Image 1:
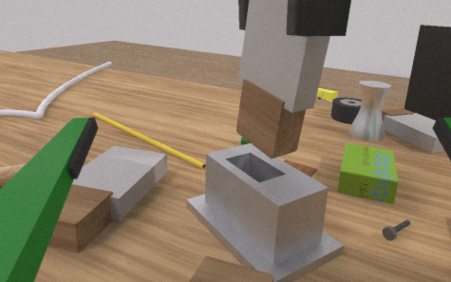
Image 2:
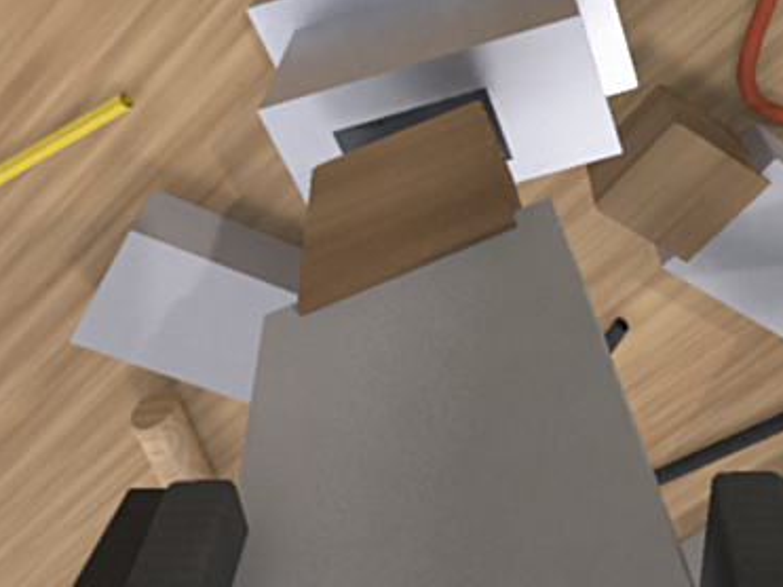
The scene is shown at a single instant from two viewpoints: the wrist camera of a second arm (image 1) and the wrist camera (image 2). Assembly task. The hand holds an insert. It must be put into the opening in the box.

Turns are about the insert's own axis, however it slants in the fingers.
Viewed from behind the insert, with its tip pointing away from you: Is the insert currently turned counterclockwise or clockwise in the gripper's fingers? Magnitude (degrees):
17° counterclockwise
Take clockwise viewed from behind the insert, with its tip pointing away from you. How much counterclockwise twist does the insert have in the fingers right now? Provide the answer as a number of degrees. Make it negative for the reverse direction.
17
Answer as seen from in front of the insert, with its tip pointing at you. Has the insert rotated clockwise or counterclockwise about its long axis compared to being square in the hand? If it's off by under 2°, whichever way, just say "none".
clockwise
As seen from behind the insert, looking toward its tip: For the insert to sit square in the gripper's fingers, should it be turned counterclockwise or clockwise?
clockwise
